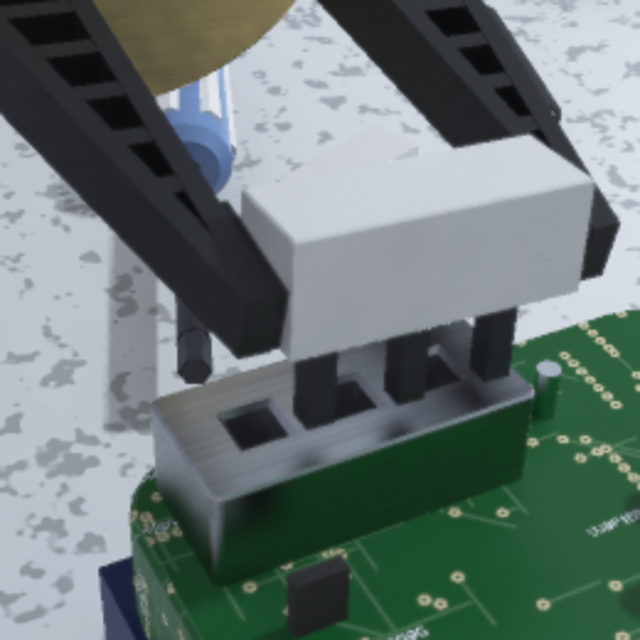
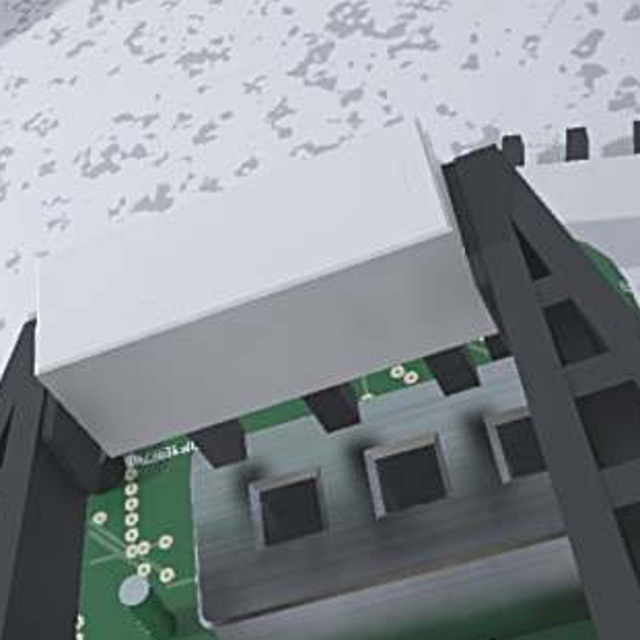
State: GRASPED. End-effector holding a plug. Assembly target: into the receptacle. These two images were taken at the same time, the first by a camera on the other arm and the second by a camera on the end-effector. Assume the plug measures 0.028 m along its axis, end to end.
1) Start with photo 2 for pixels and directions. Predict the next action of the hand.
Tilt the plug's tail end 4° to the right and 3° away from the viewer, pivoting on its bottom. Shift the plug 3.0 mm to the right and 7.1 mm toward the viewer. Then slide it straight in.
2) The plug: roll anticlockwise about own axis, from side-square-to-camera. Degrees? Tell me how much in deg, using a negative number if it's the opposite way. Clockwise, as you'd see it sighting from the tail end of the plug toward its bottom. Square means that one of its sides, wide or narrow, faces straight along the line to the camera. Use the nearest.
-20
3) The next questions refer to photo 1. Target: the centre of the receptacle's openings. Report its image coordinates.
[344, 395]
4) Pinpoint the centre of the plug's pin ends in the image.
[403, 394]
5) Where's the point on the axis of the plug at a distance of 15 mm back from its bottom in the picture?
[412, 286]
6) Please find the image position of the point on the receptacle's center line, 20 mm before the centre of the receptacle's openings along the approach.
[350, 261]
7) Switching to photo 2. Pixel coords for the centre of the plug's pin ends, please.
[341, 412]
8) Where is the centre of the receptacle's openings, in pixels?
[407, 473]
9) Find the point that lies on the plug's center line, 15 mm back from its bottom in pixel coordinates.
[283, 328]
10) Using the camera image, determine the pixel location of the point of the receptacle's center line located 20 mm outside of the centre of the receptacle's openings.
[341, 343]
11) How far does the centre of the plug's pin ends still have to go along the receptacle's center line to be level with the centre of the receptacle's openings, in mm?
3.3 mm
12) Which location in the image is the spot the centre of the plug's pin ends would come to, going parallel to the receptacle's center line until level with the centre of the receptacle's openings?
[351, 432]
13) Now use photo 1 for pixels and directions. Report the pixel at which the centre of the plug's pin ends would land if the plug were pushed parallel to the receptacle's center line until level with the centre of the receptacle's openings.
[402, 415]
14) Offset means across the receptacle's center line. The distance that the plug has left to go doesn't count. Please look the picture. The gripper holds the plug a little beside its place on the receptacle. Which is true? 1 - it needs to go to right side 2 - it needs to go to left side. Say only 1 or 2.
2
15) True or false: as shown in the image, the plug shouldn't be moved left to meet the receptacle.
False
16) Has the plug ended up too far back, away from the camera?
No
